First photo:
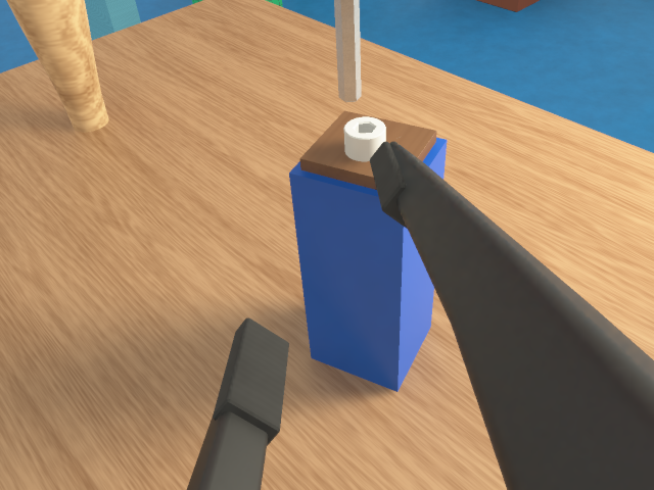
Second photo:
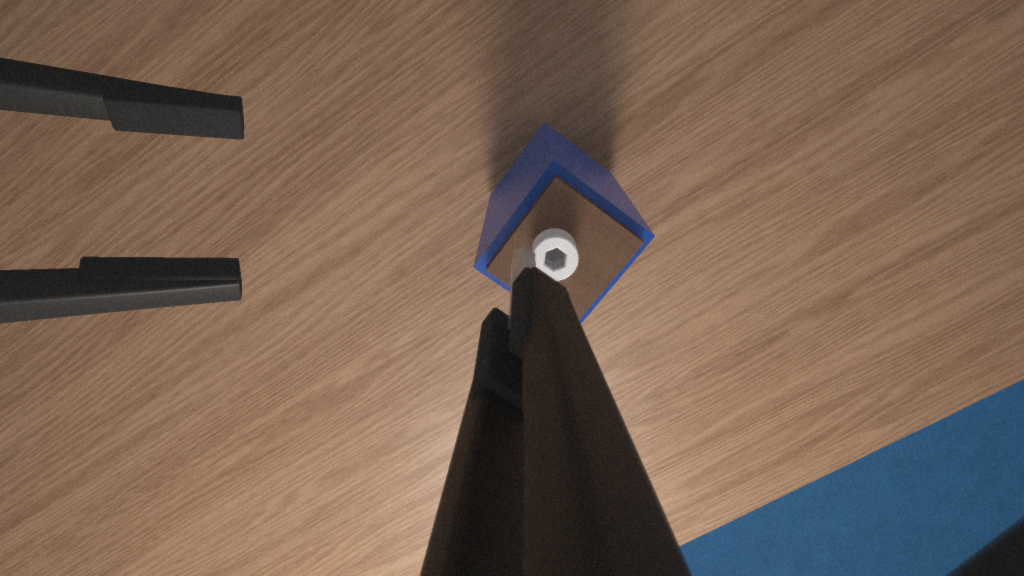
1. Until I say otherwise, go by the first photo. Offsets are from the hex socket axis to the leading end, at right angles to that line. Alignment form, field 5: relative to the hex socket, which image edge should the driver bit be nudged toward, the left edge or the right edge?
Right edge

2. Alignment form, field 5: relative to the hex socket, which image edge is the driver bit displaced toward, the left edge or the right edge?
Left edge

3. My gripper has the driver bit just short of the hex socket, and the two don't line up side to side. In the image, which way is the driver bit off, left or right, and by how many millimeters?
Left, 5.2 mm

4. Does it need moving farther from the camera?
Yes.

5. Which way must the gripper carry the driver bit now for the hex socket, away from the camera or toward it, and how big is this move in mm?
Away from the camera, 12.2 mm.

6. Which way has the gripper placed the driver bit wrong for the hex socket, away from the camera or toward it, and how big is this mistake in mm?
Toward the camera, 12.2 mm.
